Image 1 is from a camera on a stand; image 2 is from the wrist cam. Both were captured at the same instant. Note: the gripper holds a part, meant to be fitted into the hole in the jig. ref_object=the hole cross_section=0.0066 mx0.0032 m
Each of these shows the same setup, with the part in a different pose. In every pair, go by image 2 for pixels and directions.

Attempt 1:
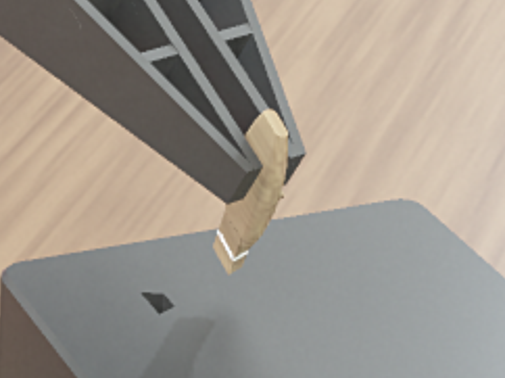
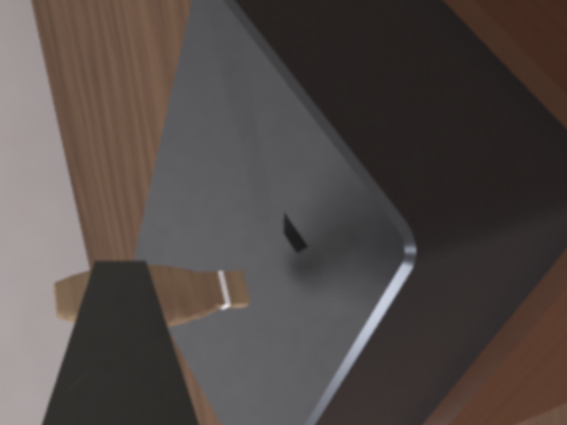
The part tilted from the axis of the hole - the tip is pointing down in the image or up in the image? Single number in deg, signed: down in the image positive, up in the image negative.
14

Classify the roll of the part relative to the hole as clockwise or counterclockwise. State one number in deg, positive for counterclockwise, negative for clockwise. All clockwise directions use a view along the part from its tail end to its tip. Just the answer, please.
-1
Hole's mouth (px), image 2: (293, 236)

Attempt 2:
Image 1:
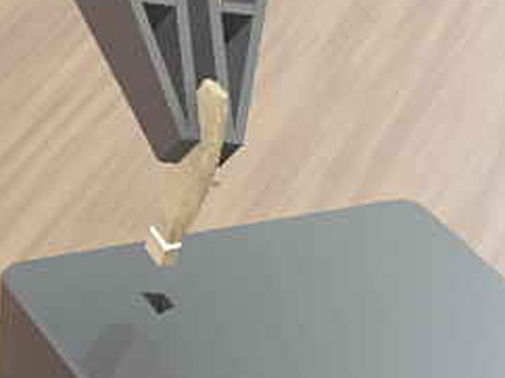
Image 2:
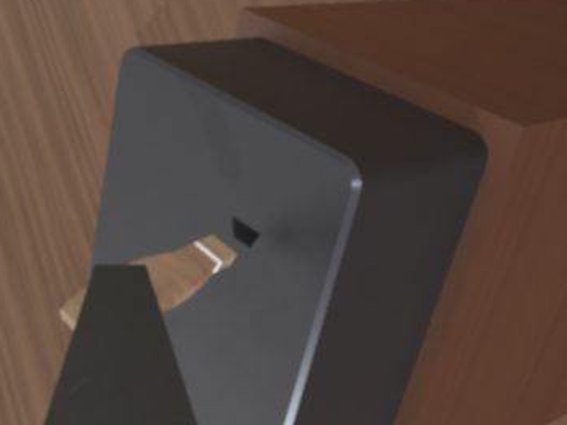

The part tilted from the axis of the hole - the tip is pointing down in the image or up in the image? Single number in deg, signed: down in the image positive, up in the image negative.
-9

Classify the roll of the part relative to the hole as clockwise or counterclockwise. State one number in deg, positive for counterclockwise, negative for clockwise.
-4
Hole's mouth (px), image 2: (243, 233)

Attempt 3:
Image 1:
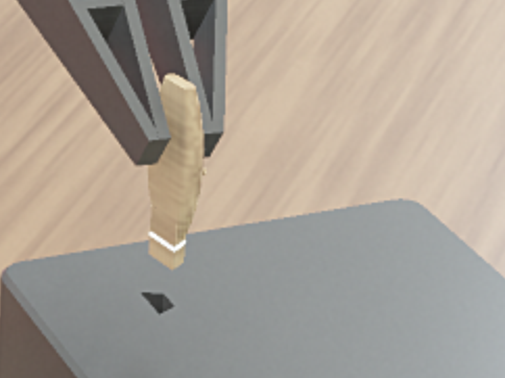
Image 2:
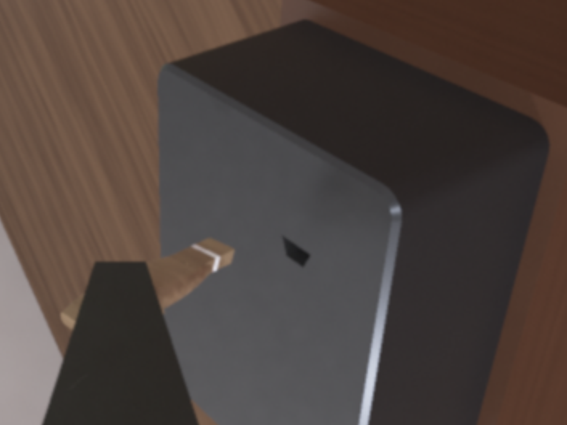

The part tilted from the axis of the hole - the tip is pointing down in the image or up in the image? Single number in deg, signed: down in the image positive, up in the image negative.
-2

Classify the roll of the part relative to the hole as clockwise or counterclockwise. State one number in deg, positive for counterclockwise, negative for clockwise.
10
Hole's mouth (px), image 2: (295, 253)

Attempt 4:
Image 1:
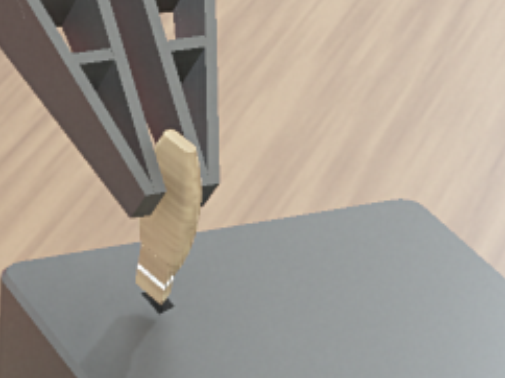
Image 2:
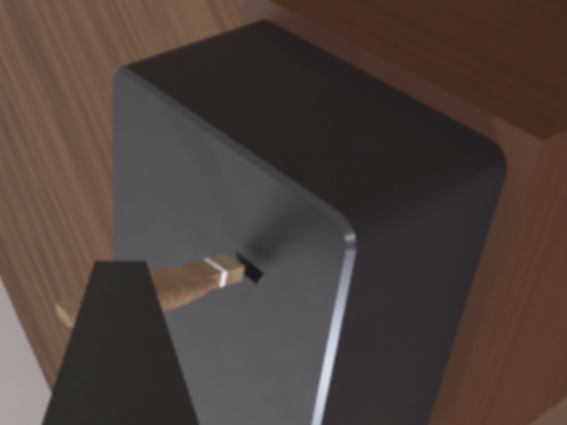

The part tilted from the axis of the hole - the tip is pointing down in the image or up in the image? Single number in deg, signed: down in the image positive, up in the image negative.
9

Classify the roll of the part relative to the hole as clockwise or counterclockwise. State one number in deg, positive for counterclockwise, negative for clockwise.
17
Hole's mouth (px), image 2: (248, 269)

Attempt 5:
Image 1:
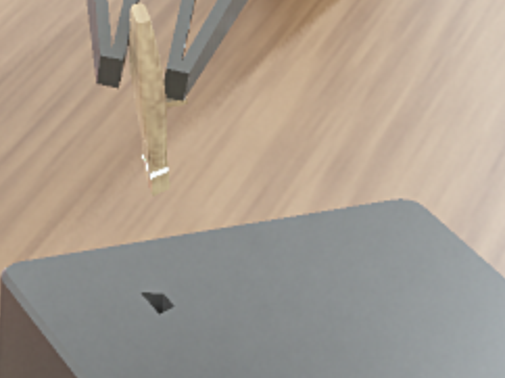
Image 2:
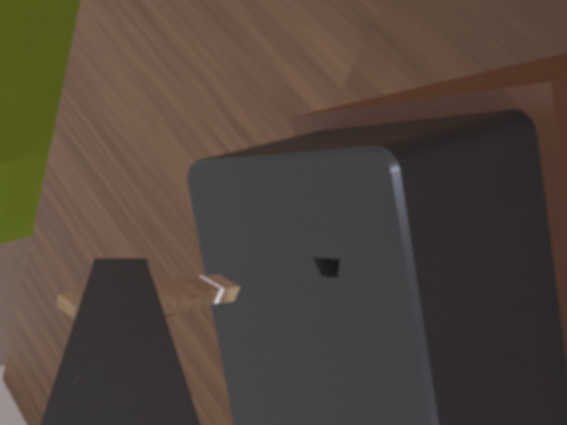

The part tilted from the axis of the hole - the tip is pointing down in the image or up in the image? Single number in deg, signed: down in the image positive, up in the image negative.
10

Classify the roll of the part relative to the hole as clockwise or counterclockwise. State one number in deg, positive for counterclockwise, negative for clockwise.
-15
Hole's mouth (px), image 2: (327, 267)

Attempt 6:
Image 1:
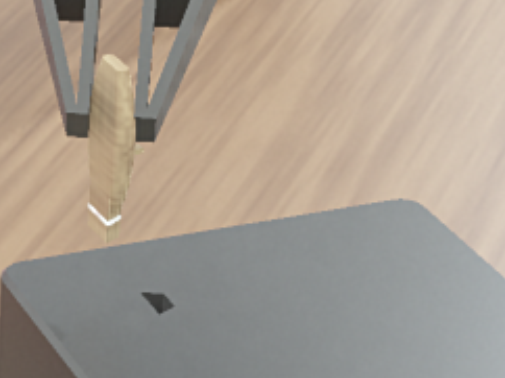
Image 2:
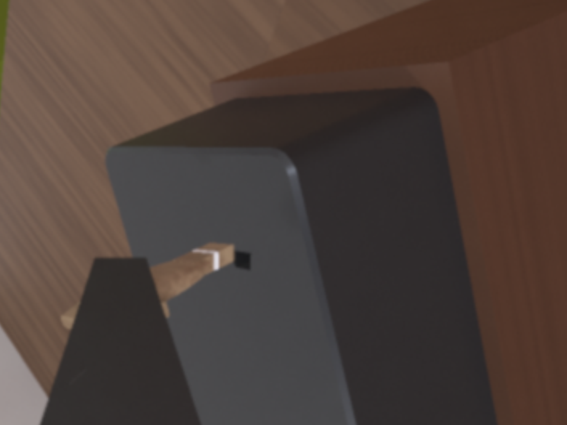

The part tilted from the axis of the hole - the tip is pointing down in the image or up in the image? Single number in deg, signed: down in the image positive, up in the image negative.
1

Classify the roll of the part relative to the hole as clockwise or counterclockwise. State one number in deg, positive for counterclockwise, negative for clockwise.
3
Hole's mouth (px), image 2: (240, 260)
